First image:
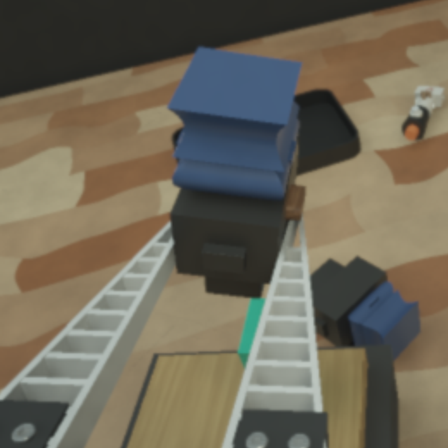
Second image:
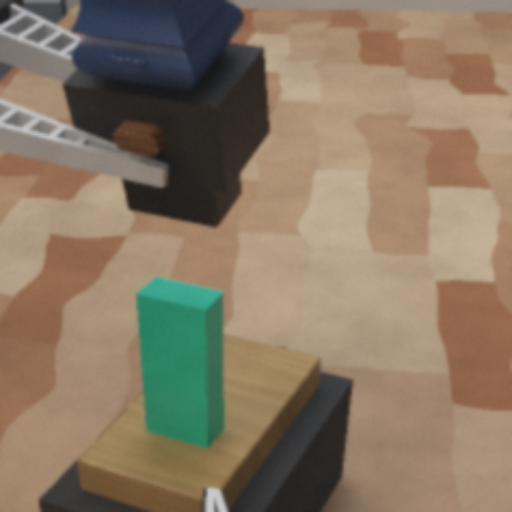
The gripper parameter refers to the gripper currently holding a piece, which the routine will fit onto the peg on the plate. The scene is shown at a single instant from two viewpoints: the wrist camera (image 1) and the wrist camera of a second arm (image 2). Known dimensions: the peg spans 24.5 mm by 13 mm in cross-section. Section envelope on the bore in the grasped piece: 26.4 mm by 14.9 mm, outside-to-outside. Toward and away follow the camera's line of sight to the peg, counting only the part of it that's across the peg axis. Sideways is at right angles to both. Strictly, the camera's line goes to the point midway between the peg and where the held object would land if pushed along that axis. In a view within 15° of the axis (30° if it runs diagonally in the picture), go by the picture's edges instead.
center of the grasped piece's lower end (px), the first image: (241, 262)
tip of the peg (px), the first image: (261, 324)
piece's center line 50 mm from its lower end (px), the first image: (240, 140)
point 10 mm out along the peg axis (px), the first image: (254, 307)
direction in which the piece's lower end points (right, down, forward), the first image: [-0.15, 0.72, 0.68]
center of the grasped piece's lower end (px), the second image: (185, 201)
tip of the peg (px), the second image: (179, 292)
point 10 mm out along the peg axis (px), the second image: (178, 262)
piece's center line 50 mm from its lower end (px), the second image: (156, 25)
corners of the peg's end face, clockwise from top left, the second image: (135, 293), (155, 276), (223, 291), (205, 310)
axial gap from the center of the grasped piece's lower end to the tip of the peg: 29.8 mm
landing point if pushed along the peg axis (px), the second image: (188, 294)
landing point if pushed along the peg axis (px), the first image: (262, 317)

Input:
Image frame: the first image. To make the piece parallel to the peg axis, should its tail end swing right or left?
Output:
left

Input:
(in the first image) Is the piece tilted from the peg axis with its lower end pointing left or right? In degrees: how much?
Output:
left, 13°

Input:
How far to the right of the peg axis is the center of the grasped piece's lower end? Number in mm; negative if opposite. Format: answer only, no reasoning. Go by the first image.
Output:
1.1

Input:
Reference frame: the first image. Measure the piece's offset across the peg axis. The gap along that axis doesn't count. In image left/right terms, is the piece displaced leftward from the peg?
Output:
No

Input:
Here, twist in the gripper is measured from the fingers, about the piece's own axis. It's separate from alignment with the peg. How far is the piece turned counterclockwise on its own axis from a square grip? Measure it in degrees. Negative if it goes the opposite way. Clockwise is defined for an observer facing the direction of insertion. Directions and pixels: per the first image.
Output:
1

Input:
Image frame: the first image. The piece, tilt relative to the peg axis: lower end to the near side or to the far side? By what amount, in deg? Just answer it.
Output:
far side, 6°

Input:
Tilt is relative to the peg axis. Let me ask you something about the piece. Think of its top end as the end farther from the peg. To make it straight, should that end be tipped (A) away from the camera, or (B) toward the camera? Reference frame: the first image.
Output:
A

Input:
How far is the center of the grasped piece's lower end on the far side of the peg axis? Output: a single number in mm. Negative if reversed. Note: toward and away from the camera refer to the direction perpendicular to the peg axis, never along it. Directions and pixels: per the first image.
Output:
2.7
